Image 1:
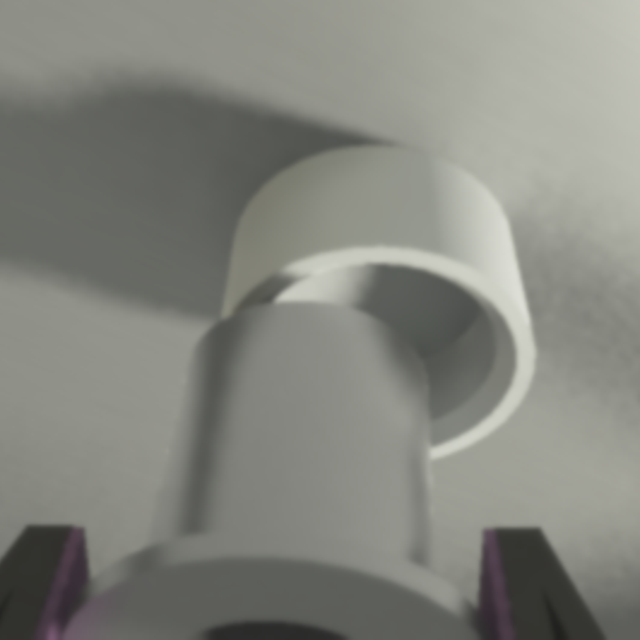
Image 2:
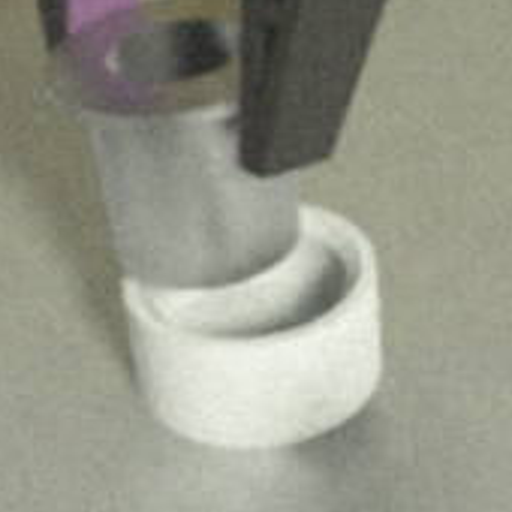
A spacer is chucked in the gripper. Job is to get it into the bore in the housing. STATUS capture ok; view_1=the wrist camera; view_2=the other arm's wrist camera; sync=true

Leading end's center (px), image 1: (306, 386)
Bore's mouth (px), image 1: (375, 366)
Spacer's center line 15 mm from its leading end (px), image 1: (294, 515)
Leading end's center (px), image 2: (208, 237)
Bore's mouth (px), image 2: (247, 269)
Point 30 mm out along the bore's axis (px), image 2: (226, 79)
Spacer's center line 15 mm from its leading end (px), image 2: (193, 145)
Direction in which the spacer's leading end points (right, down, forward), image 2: [0.15, 0.81, 0.56]
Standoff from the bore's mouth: 2.4 mm
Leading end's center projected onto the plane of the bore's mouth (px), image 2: (210, 250)
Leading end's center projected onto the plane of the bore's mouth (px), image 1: (307, 369)
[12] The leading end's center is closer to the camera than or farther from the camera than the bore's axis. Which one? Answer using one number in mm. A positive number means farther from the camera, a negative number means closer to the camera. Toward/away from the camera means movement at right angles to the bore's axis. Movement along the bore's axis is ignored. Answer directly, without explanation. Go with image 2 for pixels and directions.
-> 5.8
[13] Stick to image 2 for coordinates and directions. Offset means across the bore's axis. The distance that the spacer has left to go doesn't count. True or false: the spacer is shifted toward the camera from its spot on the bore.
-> False
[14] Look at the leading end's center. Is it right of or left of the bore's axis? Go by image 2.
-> Left
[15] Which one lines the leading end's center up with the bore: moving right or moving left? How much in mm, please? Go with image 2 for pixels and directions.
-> 4.9 mm right
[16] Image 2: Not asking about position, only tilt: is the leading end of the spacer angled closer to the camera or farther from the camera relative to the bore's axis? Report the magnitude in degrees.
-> 1° closer
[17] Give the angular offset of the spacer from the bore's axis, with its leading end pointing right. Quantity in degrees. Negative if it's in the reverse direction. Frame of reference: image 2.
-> 2
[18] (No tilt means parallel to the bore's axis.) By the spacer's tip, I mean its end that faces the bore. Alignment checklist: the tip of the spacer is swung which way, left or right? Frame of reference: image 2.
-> right
